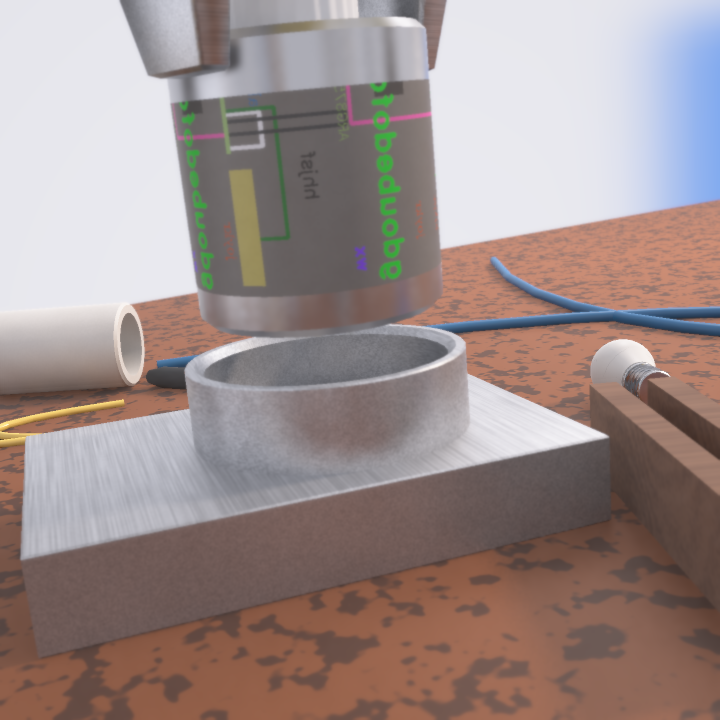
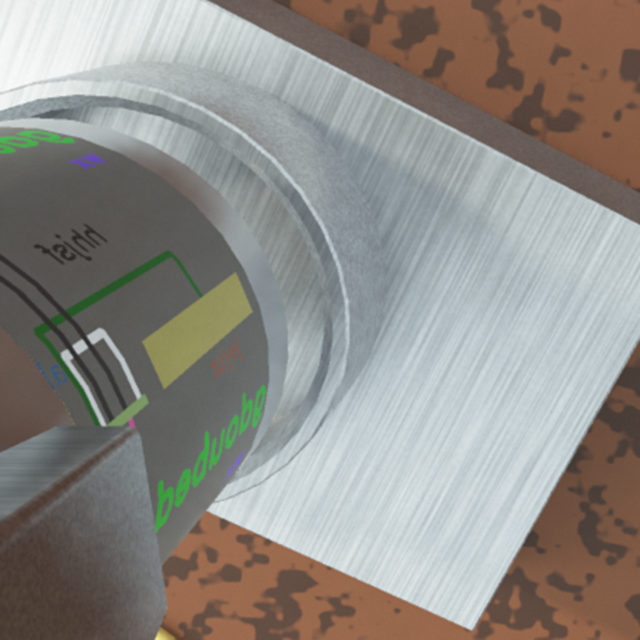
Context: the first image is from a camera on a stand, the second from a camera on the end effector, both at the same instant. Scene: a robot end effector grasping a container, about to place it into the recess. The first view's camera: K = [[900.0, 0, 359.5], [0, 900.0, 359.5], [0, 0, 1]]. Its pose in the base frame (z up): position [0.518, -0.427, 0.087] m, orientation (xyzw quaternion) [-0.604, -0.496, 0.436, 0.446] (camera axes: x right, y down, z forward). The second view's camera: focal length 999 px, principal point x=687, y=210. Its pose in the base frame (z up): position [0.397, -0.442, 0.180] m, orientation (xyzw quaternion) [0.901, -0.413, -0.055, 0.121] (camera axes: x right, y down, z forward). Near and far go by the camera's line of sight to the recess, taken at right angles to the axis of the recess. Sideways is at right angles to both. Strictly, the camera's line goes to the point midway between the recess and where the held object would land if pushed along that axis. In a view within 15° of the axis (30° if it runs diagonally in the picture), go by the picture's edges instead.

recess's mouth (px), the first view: x=325, y=352
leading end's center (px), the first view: x=323, y=307
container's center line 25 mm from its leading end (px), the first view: x=312, y=204
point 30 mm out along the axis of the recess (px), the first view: x=313, y=230
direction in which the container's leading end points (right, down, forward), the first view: [0.09, 0.96, 0.28]
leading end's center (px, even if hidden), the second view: x=76, y=326
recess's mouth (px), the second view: x=116, y=309
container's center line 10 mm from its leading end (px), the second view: x=34, y=353
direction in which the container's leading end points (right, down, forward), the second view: [-0.05, -0.23, 0.97]
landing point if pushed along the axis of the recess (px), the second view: x=122, y=297
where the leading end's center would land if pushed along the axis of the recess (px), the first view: x=327, y=353

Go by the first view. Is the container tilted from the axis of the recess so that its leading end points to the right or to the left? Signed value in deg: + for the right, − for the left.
1

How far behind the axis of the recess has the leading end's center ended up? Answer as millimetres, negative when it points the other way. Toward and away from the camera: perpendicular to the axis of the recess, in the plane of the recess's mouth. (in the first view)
-2

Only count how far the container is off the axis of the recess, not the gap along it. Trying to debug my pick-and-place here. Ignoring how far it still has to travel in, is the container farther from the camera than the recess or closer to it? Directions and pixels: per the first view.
Closer

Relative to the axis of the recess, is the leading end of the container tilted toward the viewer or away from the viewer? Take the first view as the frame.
away
